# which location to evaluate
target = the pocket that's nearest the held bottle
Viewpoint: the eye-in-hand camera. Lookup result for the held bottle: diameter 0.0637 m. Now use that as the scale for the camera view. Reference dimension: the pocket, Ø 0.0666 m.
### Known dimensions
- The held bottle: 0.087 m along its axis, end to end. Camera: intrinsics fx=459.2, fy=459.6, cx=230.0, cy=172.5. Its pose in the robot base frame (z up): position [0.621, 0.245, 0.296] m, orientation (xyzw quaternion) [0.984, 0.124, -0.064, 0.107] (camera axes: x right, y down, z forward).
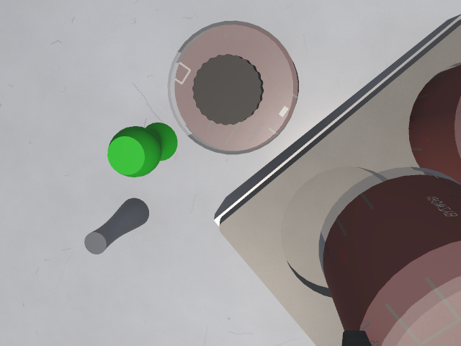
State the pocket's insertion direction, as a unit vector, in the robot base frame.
[-0.12, -0.17, -0.98]
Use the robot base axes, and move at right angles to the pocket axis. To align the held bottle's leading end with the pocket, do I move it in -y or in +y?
-y
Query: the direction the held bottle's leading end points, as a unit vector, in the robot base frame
[-0.18, 0.08, -0.98]
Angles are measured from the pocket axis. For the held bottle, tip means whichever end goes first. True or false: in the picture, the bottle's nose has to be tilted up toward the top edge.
False
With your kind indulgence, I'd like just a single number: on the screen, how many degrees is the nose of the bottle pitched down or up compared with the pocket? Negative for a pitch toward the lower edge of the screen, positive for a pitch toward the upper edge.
+15°
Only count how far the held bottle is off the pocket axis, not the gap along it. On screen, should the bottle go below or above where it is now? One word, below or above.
below
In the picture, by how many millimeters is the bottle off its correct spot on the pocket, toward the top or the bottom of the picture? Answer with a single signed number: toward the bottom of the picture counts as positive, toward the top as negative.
-6 mm
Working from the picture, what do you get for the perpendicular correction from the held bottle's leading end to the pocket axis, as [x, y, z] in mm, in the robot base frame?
[-6.1, -7.2, 2.0]
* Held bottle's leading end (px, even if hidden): x=398, y=242
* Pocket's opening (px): x=347, y=233
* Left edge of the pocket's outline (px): x=281, y=233
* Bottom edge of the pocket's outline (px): x=346, y=299
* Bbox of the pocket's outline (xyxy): [281, 166, 414, 299]
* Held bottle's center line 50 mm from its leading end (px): x=457, y=320
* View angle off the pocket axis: 18°
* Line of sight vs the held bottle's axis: 33°
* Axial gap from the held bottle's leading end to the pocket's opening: 46 mm
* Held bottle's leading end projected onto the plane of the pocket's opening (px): x=363, y=222
